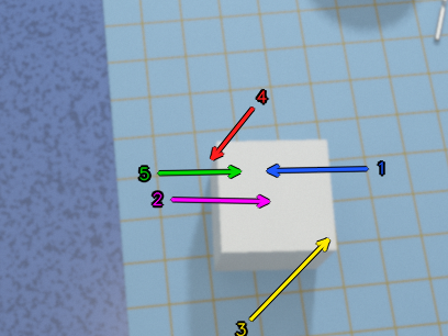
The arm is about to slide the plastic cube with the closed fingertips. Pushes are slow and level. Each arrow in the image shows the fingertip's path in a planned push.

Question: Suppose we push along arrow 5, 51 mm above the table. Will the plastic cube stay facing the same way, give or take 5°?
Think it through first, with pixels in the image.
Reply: The push goes from [159, 173] to [238, 171].
In the image, it goes mostly right.
The center of mass is at [268, 207]. Projected to the push's height, it's at [272, 200].
The push's line passes above the center of mass.
Pushing right, above the center of mass, turns it clockwise.
Answer: No.
